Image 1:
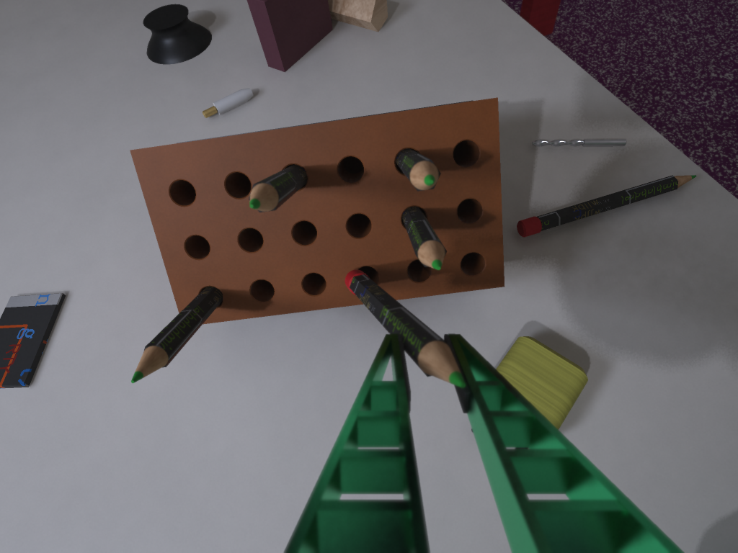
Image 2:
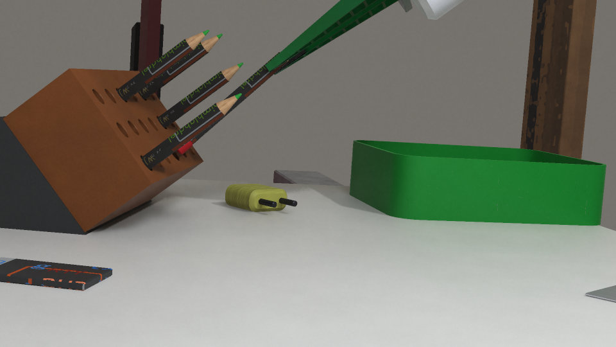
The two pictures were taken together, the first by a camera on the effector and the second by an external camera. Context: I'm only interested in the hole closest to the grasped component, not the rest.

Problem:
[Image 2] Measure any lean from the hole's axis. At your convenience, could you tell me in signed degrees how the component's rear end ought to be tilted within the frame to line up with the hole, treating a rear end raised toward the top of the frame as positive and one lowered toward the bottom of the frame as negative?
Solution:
-5°
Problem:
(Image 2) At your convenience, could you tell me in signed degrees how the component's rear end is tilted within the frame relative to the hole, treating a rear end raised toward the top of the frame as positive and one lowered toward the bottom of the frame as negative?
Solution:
+5°
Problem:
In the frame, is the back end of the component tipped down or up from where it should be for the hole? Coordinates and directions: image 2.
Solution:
up
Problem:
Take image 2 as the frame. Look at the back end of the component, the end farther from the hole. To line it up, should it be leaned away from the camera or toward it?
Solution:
Toward it
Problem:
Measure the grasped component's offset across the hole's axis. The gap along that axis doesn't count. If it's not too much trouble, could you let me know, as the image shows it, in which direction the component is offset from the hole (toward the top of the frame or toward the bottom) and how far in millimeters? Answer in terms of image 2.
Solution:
Toward the top of the frame, 1.2 mm
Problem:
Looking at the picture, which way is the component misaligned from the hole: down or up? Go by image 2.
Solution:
Up
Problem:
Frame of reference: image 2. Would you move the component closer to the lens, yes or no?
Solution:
No
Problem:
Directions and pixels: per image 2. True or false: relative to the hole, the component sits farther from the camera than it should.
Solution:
False
